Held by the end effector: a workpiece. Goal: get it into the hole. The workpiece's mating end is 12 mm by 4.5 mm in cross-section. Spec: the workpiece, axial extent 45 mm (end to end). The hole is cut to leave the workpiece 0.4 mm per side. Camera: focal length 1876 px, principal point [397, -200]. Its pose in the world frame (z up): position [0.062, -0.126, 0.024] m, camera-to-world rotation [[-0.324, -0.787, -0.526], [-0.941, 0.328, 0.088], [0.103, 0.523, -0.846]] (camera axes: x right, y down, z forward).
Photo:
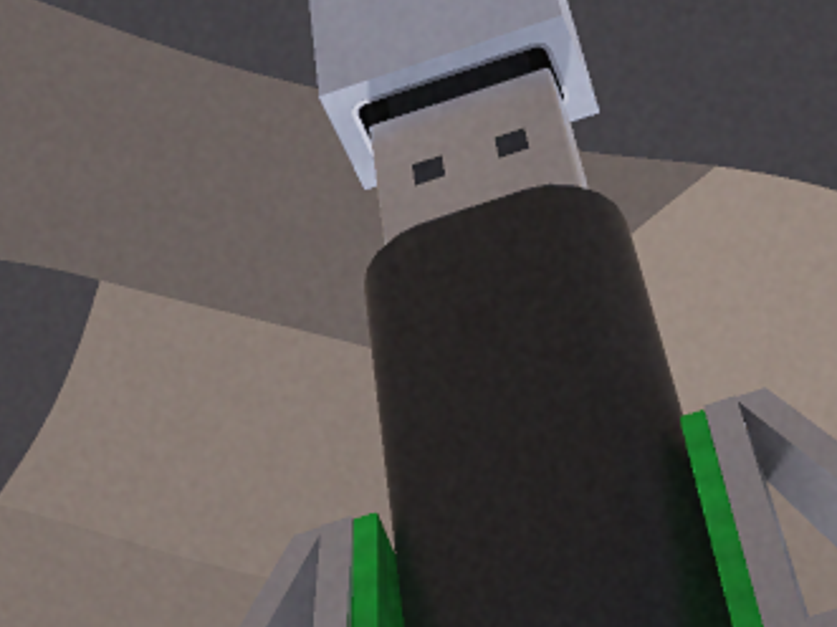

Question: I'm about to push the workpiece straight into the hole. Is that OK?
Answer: Yes. It's lined up and straight, so slide it straight in.
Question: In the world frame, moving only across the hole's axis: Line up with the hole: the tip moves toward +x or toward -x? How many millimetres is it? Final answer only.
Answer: 0 mm
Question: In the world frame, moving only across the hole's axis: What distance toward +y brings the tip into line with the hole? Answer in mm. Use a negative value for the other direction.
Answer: 0
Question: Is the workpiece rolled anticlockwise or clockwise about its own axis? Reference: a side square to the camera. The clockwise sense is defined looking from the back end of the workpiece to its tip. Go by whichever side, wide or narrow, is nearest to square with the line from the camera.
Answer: anticlockwise
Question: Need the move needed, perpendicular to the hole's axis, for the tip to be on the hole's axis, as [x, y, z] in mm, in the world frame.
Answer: [0.0, 0.3, 0.0]
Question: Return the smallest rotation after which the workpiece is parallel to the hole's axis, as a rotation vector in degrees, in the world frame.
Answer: [0, 0, 0]
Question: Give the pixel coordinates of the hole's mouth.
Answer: [461, 104]
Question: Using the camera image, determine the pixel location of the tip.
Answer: [468, 119]
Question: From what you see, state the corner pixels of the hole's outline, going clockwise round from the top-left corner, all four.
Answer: [354, 107], [543, 43], [566, 102], [381, 163]
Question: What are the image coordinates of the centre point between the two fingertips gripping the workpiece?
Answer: [542, 500]
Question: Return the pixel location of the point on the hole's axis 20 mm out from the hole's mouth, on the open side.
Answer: [509, 345]
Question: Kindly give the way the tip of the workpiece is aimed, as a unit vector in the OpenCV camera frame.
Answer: [-0.10, -0.52, 0.85]
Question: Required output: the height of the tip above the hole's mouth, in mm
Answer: 2 mm
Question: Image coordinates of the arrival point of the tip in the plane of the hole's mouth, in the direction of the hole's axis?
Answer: [465, 103]
